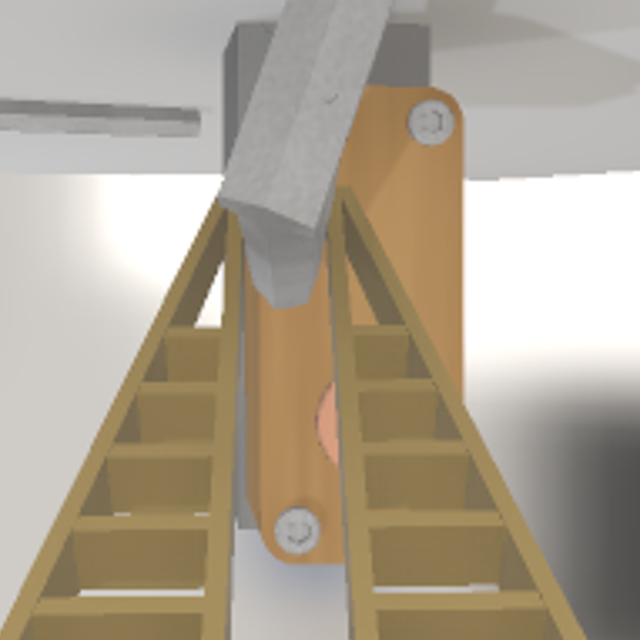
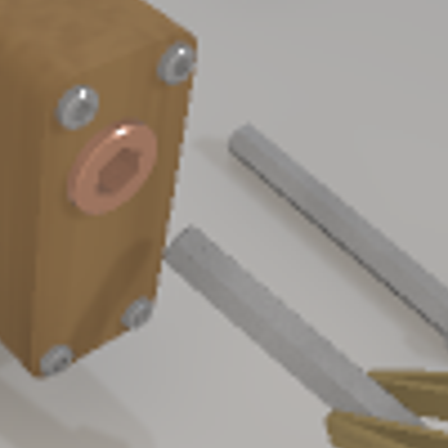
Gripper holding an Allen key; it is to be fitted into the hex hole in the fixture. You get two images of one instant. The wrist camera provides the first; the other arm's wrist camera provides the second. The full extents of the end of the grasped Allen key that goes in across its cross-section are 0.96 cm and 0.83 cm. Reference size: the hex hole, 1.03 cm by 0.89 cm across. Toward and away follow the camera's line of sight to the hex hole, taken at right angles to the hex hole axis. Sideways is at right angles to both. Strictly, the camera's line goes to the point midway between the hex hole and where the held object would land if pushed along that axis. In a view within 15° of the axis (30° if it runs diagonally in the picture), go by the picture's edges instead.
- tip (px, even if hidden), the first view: [286, 279]
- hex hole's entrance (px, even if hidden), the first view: [375, 422]
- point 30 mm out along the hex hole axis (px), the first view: [417, 457]
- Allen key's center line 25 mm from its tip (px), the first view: [285, 256]
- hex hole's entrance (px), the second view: [118, 172]
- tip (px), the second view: [178, 242]
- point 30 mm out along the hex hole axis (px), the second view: [248, 282]
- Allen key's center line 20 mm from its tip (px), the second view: [259, 313]
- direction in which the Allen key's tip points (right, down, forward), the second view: [-0.68, -0.56, 0.47]
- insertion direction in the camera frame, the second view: [-0.62, -0.47, 0.63]
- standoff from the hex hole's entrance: 3.6 mm
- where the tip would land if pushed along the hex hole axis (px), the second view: [165, 231]
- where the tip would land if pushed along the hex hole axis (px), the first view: [283, 278]
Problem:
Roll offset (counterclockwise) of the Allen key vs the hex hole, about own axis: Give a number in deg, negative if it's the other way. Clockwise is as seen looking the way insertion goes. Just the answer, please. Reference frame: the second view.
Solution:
-20
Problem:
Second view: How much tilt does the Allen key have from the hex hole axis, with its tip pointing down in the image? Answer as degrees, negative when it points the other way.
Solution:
-1
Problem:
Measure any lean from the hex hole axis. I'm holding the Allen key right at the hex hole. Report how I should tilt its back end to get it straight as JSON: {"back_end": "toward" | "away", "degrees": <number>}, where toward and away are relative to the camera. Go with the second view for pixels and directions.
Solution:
{"back_end": "toward", "degrees": 11}
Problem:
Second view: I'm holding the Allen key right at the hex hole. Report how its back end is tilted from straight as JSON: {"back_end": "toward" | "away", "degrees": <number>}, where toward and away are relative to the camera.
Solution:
{"back_end": "away", "degrees": 11}
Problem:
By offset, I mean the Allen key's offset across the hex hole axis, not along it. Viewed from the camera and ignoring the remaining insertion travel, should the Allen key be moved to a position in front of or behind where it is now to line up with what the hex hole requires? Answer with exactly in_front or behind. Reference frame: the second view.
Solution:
in_front
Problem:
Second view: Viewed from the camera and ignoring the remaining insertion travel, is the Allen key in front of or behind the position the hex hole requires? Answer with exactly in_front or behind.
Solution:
behind
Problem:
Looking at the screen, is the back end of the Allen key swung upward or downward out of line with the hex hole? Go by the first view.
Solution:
upward
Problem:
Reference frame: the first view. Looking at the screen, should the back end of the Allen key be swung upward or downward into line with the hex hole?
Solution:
downward
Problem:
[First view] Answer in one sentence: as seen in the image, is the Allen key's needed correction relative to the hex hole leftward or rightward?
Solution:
Its needed correction is rightward.
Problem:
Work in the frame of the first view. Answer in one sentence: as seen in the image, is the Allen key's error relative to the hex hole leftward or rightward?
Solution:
Its error is leftward.
